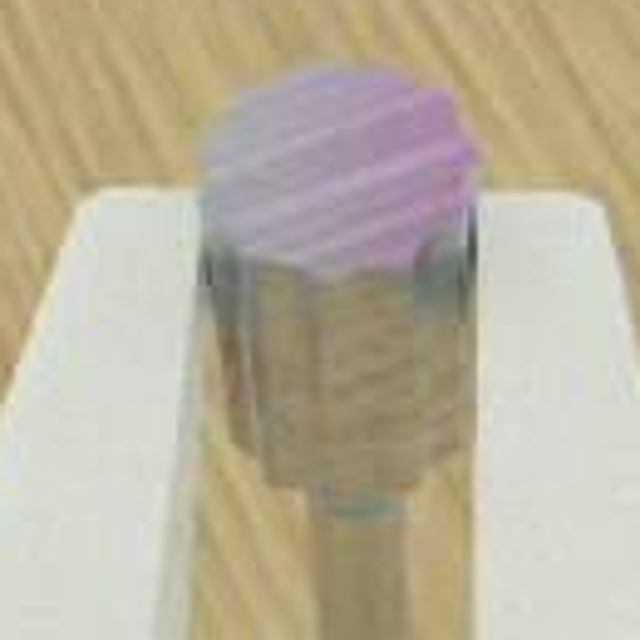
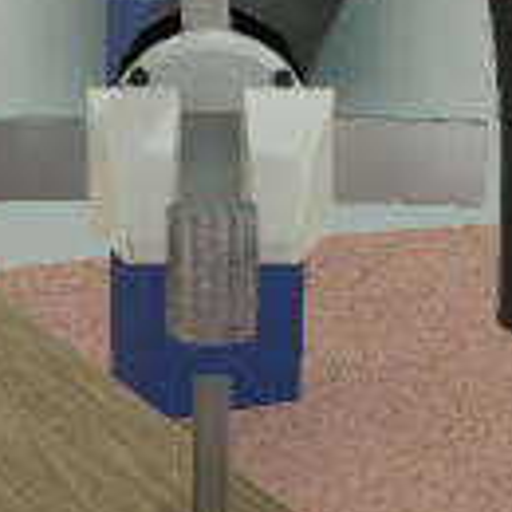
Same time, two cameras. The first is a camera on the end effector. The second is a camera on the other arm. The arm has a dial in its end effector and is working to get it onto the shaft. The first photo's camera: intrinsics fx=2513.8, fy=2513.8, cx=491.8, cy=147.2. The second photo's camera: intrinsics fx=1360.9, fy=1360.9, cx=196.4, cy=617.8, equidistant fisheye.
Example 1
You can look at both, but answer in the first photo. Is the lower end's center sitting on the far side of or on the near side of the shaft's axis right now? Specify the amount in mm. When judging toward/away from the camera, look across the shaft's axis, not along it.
0.0 mm
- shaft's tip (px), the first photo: [353, 472]
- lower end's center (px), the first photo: [349, 398]
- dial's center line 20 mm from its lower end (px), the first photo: [337, 188]
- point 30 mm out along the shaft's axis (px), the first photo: [336, 168]
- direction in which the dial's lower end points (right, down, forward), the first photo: [-0.01, 0.63, 0.77]
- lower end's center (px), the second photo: [212, 333]
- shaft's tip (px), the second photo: [212, 379]
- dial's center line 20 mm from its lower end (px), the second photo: [213, 218]
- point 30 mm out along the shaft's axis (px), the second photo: [213, 208]
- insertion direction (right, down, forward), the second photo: [0.00, 0.88, 0.47]
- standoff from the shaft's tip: 8.3 mm
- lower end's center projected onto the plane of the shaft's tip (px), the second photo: [212, 379]
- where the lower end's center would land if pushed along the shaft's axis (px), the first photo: [353, 472]

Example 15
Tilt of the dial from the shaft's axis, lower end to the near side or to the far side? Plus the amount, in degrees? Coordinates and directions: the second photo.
0.0 deg
